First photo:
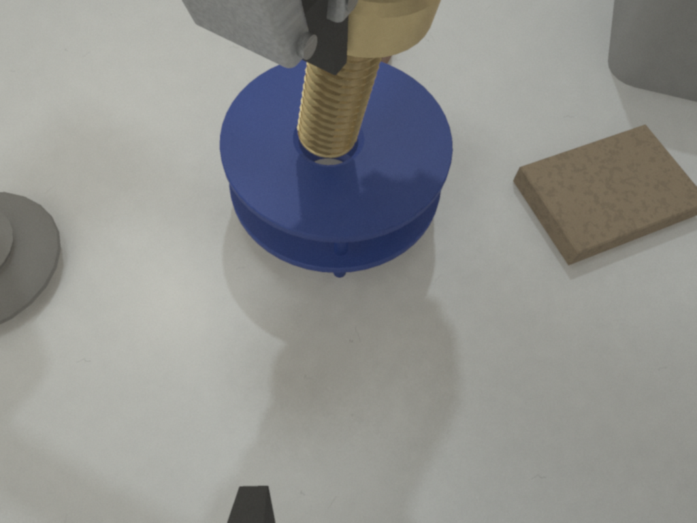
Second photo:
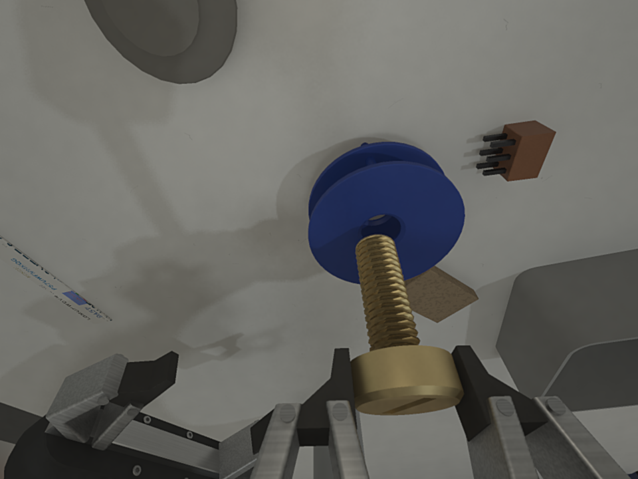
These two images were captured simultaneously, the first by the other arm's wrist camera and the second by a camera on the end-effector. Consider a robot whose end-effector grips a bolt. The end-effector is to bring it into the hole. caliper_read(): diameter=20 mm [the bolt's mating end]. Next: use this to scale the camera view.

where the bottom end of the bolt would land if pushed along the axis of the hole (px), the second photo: (371, 236)
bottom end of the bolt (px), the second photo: (374, 246)
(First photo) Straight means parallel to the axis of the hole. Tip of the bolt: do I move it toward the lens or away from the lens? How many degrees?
Toward the lens, 4°
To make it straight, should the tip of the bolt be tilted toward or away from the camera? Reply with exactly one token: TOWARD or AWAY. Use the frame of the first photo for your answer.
TOWARD
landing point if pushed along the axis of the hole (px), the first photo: (326, 149)
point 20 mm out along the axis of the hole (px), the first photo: (329, 96)
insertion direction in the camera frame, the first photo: [-0.04, 0.46, 0.89]
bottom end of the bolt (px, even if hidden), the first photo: (326, 134)
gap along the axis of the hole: 8.0 mm
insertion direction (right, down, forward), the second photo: [-0.02, -0.65, 0.76]
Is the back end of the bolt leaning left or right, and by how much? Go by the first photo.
Right, 7°
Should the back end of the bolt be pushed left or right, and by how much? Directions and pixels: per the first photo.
Left, 7°
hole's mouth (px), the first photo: (328, 137)
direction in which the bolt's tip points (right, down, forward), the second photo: [-0.03, -0.76, 0.65]
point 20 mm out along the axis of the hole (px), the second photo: (389, 260)
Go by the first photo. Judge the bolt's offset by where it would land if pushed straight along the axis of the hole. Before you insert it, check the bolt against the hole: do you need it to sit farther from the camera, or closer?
Farther
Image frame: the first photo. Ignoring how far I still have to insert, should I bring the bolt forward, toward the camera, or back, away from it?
I should bring it back.
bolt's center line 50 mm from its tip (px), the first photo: (353, 16)
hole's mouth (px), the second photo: (381, 232)
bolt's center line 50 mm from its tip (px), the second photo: (394, 346)
